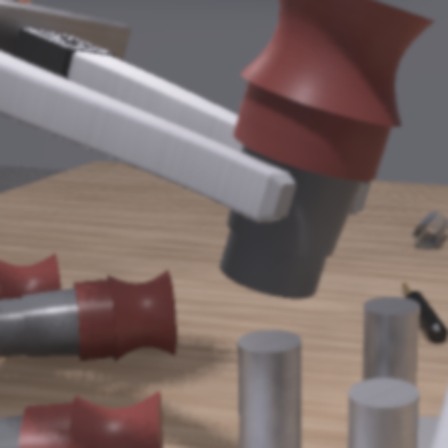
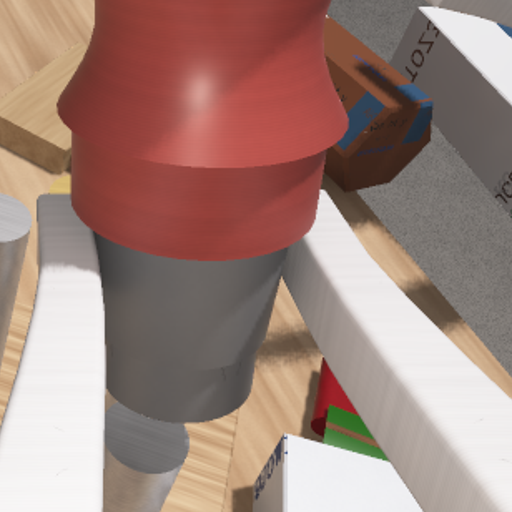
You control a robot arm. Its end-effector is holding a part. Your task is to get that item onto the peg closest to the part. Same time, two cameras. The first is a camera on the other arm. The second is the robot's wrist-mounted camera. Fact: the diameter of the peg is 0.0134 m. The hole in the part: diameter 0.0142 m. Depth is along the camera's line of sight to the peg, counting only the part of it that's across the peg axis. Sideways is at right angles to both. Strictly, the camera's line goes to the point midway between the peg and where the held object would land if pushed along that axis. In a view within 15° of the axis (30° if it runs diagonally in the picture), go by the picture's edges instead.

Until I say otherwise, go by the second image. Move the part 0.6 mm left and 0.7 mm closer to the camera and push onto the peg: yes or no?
No. Tilt the part's rear end 14° right and 9° closer to the camera, pivoting on its leading end. Then make that move, and push it straight on.
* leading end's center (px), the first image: (268, 279)
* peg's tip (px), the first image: (269, 340)
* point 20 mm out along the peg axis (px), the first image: (268, 250)
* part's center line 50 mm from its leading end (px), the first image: (338, 48)
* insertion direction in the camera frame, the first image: [-0.04, 0.97, 0.25]
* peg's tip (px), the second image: (145, 434)
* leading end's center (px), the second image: (175, 374)
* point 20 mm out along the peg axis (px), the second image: (181, 347)
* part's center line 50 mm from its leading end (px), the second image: (207, 17)
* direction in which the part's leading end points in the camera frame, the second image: [0.01, 0.87, 0.49]
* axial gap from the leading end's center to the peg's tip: 13.9 mm
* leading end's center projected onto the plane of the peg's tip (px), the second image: (150, 433)
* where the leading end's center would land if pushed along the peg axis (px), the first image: (268, 342)
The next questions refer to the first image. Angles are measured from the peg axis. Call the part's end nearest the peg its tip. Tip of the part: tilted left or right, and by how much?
Left by 16°
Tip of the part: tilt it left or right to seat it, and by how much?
Right by 16°
